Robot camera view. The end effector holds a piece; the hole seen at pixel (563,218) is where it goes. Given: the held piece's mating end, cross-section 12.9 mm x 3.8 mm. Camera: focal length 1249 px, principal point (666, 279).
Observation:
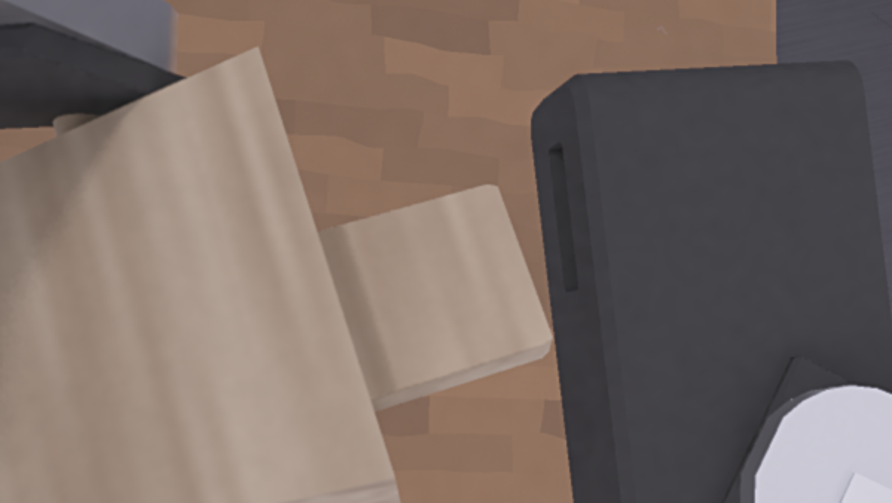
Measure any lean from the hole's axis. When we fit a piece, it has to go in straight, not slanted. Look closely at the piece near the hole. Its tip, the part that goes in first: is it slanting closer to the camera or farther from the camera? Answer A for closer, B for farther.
A
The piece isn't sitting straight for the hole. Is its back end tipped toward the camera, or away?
Away
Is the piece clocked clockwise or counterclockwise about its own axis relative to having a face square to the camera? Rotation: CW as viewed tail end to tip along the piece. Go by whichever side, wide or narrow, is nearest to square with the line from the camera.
Counterclockwise
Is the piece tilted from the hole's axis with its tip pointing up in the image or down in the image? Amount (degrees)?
11° up
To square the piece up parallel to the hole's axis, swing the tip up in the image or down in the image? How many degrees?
11° down
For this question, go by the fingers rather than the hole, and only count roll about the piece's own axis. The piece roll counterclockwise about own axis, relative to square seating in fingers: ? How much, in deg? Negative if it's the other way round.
17
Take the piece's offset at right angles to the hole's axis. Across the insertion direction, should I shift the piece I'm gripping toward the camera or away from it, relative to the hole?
I should shift it away from the camera.
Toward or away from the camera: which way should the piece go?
Away from the camera
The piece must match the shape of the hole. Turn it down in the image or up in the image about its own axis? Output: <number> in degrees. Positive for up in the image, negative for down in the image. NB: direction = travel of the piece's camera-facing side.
-18
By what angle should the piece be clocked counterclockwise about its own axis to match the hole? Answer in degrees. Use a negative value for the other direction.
-18
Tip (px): (523, 268)
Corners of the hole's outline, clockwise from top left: (548, 148), (561, 140), (579, 290), (564, 292)
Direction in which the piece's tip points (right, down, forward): [0.92, -0.29, 0.26]
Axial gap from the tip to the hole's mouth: 11 mm
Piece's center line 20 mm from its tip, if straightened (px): (237, 298)
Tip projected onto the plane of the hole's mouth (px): (661, 254)
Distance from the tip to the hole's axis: 27 mm
